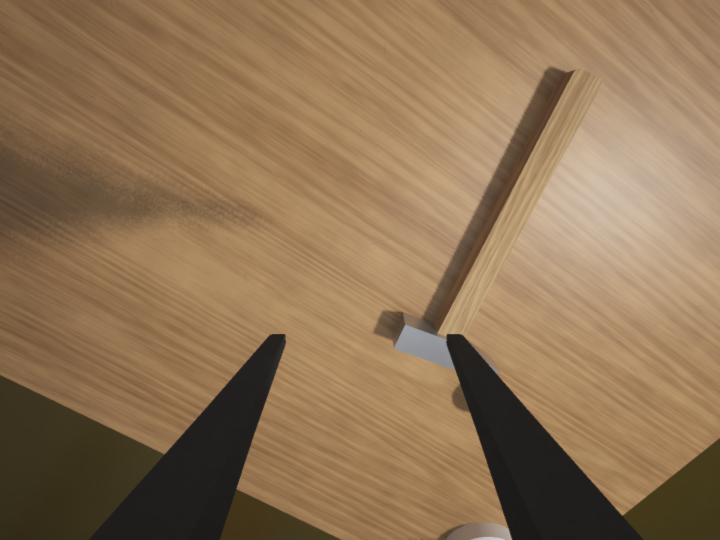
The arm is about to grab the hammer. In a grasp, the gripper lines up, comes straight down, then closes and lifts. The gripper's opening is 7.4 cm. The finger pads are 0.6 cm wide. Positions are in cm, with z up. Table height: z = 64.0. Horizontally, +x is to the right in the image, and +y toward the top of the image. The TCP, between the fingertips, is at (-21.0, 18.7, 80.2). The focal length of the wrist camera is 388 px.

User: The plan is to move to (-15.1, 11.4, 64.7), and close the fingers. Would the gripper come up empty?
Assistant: No
